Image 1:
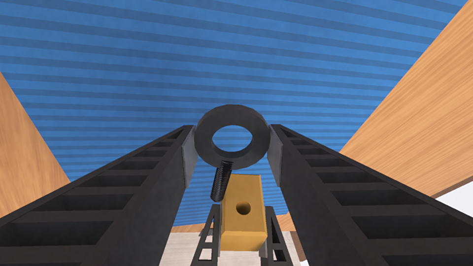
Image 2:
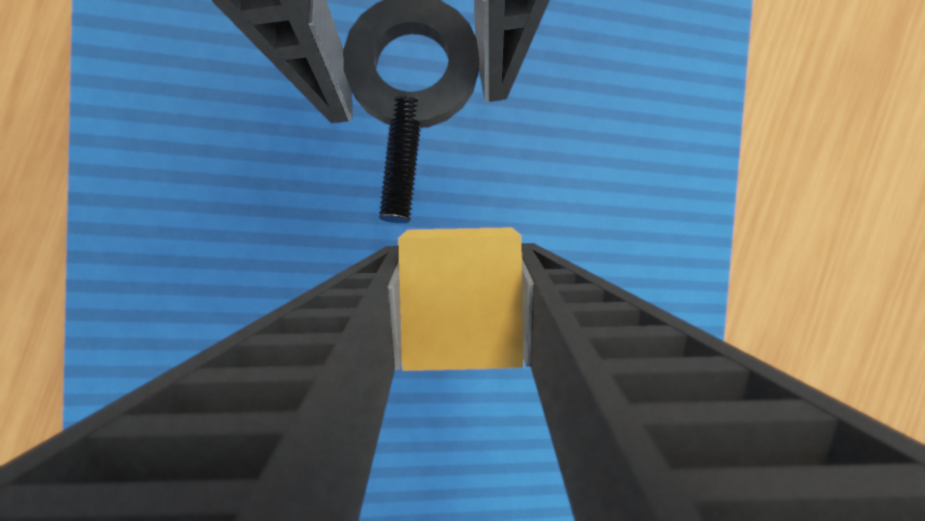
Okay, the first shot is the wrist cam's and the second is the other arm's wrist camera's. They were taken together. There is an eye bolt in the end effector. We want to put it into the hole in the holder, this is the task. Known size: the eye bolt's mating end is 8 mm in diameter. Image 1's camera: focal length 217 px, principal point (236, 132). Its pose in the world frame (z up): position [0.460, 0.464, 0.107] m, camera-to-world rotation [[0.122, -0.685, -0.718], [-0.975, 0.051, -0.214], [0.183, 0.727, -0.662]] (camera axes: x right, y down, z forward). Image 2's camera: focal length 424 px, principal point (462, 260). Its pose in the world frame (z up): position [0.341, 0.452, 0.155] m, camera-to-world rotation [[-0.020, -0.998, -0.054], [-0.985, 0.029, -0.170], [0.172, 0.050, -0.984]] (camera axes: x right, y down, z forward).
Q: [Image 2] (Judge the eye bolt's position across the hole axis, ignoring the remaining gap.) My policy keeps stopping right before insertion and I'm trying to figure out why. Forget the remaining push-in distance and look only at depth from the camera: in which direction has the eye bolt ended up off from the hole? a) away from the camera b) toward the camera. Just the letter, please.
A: a
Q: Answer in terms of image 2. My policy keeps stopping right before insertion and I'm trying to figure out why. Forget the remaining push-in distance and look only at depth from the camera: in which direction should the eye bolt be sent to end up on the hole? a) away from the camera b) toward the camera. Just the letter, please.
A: b
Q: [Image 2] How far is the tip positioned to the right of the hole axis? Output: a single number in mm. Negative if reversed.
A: -15
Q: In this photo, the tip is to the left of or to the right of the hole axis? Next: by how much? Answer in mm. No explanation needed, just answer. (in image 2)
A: left, 15 mm
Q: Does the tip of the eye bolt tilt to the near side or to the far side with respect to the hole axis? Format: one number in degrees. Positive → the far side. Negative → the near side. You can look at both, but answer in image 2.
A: -10
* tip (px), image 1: (216, 196)
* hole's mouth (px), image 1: (243, 207)
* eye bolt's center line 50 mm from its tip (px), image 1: (236, 125)
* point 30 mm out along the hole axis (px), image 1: (252, 179)
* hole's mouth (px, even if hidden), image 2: (458, 230)
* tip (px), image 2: (394, 220)
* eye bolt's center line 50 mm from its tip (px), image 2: (415, 33)
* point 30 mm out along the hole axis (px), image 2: (455, 100)
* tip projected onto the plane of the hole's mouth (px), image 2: (394, 232)
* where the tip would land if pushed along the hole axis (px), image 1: (216, 199)
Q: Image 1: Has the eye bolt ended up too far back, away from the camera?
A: Yes
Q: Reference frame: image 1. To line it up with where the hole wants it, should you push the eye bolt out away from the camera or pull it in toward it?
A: Pull in
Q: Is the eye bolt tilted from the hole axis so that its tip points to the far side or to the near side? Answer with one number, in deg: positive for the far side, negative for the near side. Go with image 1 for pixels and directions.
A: -11
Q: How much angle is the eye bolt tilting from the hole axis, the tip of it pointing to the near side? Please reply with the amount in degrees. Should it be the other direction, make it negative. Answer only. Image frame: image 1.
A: +11
